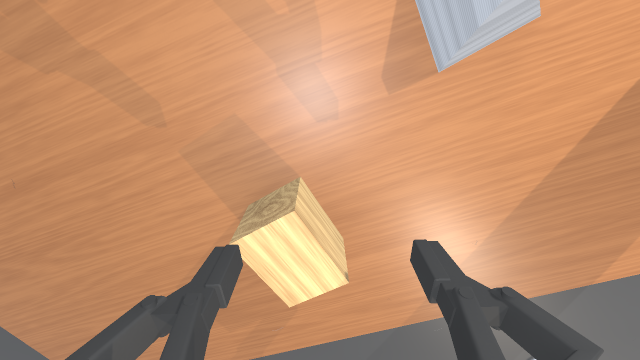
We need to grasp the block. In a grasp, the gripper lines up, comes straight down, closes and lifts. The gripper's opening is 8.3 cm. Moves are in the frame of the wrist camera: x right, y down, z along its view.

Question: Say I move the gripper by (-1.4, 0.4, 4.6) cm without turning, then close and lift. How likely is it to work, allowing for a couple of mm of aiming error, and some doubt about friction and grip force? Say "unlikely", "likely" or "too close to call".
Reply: likely
